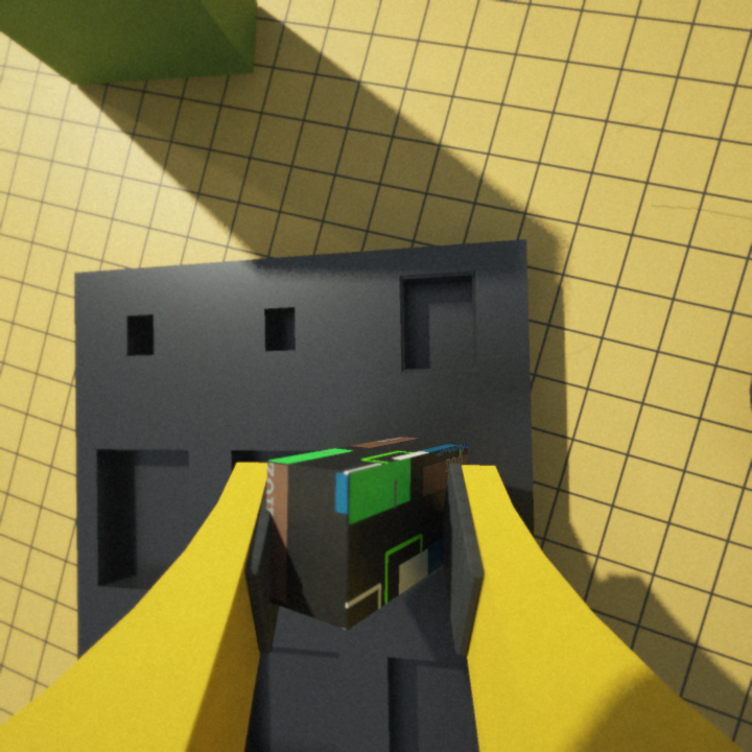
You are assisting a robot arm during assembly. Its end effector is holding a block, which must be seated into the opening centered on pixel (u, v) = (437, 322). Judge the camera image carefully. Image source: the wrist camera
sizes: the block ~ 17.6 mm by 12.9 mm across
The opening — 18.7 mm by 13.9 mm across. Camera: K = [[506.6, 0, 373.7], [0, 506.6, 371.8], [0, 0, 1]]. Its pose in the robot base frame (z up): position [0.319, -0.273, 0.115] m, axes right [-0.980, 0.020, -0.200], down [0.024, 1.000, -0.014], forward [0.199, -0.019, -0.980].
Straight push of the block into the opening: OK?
No. Tilt the block's upper end 22.0 degrees to the right, pivoting on its lower end. Turn it 2.0 degrees anticlockwise, as seen from its upper end. Move the block 3.08 cm toward the top of the picture. Then guide it straight in.

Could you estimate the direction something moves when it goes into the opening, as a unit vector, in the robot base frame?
[0.00, 0.00, -1.00]

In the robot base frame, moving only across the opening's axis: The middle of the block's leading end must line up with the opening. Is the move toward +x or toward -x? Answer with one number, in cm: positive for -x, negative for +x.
0.05

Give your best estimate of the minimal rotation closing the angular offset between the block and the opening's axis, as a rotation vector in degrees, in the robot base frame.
[-1, -22, 0]

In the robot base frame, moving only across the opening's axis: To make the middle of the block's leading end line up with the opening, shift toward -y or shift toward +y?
-y

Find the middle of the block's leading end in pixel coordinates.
[432, 490]

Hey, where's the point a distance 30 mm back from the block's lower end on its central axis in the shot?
[323, 533]

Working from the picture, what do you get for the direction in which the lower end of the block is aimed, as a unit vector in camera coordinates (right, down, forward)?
[0.55, 0.01, 0.83]

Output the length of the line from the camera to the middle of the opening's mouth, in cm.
10.4 cm

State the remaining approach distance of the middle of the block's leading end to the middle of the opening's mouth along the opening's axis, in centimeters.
Unclear from nearly end-on: about 0.80 to 2.00 cm. A side view would settle it.

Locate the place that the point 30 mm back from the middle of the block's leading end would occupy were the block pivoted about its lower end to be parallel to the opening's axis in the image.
[410, 545]

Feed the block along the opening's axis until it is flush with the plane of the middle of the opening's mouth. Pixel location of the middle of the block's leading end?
[439, 475]

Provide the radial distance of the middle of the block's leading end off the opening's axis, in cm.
3.08 cm
